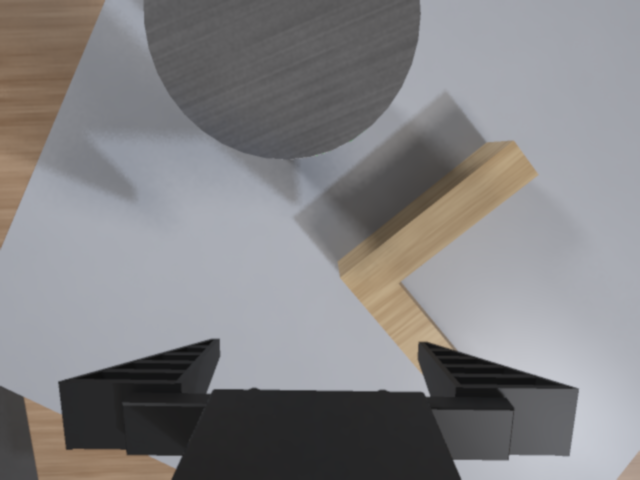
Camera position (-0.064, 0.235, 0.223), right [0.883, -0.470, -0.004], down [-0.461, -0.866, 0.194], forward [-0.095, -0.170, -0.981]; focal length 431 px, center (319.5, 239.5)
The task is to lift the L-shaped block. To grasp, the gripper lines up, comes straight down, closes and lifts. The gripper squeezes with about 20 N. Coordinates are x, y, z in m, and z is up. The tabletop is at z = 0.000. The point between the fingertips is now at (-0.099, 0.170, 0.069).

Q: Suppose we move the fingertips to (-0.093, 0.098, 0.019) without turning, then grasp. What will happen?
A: The fingers miss it, and close on air.

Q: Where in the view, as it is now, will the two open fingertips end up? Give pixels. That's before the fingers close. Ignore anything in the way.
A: (321, 414) and (466, 416)

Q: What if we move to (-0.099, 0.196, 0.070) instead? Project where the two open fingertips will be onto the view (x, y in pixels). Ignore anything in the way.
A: (183, 291) and (388, 294)

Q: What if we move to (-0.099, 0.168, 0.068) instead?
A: (223, 350) and (419, 353)
